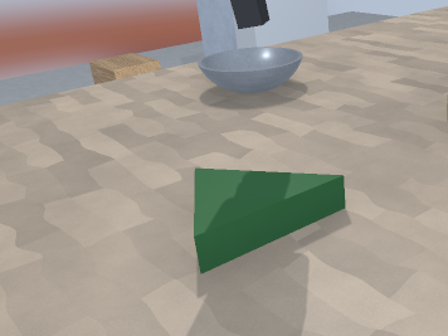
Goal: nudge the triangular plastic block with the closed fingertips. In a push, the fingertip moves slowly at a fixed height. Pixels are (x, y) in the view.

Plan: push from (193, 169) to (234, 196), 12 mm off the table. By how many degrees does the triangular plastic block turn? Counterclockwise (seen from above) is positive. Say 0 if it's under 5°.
23
